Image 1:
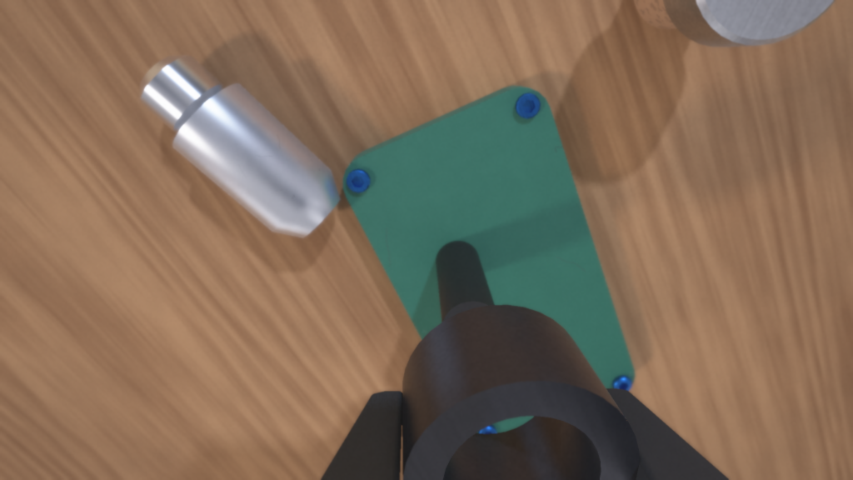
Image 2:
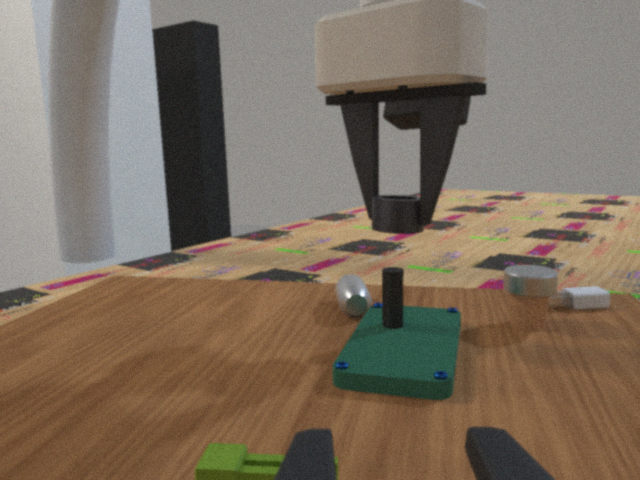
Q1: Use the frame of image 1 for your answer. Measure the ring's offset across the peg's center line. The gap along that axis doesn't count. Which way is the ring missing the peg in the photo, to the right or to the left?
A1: It's missing it to the right.
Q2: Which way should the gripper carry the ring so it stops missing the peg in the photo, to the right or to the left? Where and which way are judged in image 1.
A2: It should carry it to the left.
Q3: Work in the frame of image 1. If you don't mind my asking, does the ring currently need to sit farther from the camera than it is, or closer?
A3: farther
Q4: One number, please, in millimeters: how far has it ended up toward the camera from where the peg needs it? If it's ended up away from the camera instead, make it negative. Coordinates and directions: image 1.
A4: +4 mm
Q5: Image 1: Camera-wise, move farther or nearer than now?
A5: Farther
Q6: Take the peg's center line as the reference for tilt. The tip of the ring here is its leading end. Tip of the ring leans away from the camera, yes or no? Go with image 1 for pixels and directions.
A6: Yes
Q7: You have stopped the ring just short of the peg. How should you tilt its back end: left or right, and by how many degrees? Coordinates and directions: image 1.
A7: Left, 2°
